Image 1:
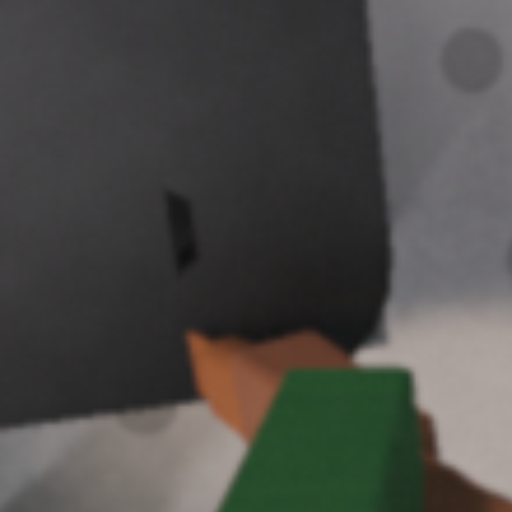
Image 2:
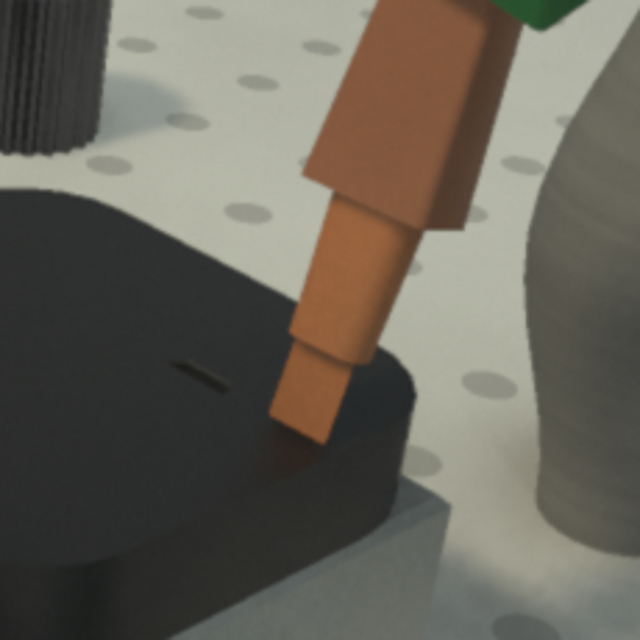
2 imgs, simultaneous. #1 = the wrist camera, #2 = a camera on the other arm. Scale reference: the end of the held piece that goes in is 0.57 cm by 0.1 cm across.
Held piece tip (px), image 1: [198, 360]
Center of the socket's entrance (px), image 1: [183, 232]
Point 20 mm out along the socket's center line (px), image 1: [198, 284]
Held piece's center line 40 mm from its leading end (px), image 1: [410, 490]
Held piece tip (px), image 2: [299, 429]
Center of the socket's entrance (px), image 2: [201, 374]
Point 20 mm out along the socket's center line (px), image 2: [234, 154]
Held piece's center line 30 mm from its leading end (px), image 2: [428, 73]
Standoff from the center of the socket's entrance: 0.03 cm
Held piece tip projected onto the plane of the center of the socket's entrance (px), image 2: [299, 432]
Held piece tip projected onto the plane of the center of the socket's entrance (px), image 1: [198, 359]

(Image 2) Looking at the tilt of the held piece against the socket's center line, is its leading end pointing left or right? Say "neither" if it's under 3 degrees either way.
Left

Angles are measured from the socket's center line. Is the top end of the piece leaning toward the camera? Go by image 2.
No

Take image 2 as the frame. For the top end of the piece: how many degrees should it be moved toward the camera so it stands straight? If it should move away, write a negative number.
+13°

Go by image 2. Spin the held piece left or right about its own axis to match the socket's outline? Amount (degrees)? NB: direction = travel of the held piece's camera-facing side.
Left, 3 degrees

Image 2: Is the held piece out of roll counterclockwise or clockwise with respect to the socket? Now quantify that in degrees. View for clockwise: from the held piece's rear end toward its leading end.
Counterclockwise, 3 degrees

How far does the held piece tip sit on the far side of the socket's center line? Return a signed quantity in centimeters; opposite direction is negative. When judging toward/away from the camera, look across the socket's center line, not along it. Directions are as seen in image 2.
-0.70

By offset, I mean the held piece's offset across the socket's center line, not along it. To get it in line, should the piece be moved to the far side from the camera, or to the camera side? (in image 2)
To the far side from the camera, 7.0 mm.

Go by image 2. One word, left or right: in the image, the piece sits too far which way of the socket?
right
